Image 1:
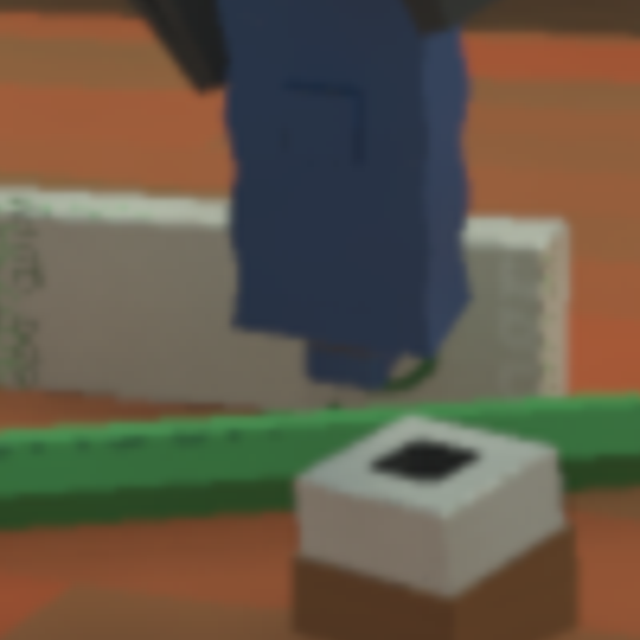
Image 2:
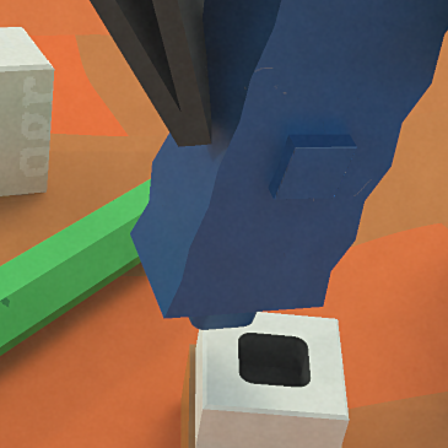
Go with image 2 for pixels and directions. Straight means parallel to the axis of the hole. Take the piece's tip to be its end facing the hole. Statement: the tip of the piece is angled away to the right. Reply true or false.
false

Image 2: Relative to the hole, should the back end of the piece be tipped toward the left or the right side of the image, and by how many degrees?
Toward the left side, 8.5 degrees

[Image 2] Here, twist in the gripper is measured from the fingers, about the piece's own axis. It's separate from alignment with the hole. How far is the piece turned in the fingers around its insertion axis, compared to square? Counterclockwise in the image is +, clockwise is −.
20.3°

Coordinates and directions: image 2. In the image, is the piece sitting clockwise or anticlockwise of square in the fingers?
anticlockwise

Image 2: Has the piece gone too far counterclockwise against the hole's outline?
Yes

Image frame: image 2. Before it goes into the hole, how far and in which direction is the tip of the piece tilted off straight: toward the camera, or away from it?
1.8° away from the camera

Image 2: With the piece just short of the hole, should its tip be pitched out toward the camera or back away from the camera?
Out toward the camera

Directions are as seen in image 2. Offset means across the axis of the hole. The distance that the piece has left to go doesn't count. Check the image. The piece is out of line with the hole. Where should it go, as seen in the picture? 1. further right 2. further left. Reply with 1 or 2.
1
